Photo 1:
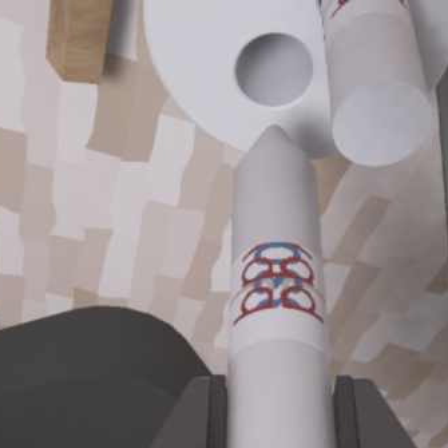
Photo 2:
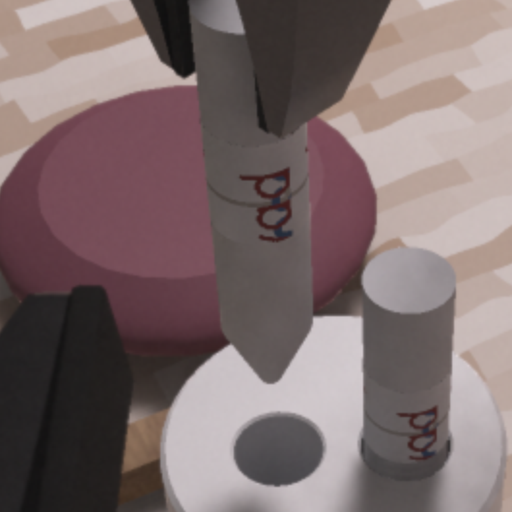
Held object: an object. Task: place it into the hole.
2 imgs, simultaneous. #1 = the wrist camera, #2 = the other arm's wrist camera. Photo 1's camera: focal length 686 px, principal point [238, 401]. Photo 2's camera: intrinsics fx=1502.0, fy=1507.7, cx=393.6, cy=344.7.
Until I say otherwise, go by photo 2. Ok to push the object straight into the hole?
Yes. It's lined up and straight, so slide it straight in.
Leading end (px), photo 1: [273, 133]
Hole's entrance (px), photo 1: [274, 73]
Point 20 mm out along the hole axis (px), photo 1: [275, 131]
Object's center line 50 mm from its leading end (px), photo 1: [278, 329]
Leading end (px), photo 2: [270, 375]
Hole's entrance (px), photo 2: [278, 448]
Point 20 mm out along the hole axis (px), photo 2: [272, 376]
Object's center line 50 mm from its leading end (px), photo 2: [255, 153]
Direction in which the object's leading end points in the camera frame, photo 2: [-0.01, 0.68, 0.73]
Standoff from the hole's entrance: 20.1 mm
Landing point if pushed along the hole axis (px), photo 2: [276, 448]
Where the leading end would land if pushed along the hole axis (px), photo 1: [272, 74]

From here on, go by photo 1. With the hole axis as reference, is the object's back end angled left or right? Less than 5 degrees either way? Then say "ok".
ok
